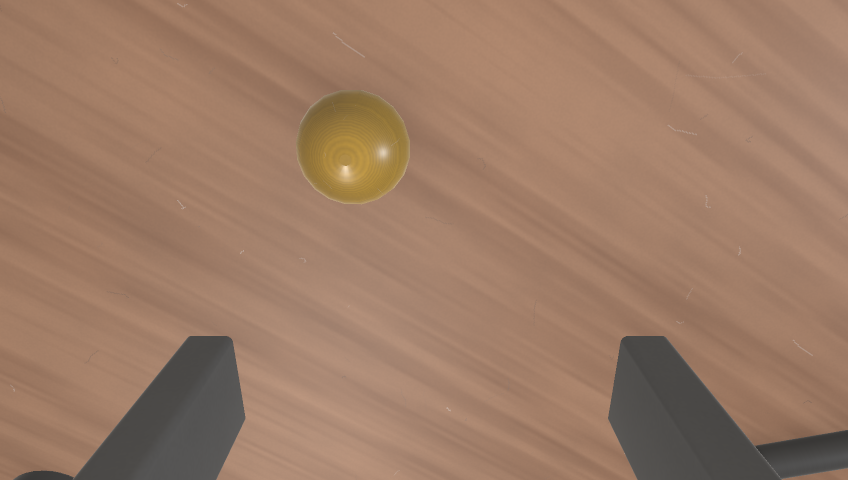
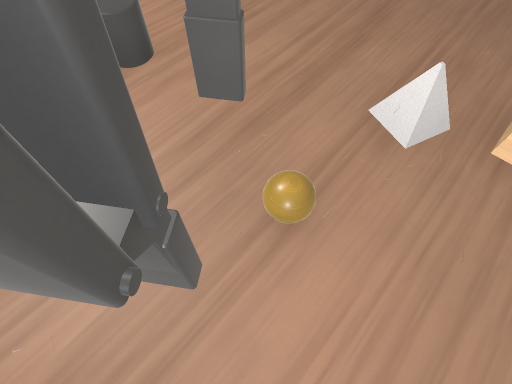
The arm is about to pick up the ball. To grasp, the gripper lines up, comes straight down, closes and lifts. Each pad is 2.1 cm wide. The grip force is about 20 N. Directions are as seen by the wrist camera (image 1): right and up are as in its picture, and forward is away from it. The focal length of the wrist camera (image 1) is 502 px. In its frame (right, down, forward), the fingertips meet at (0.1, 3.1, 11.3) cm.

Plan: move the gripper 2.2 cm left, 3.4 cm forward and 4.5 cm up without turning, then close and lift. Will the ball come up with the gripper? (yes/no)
yes
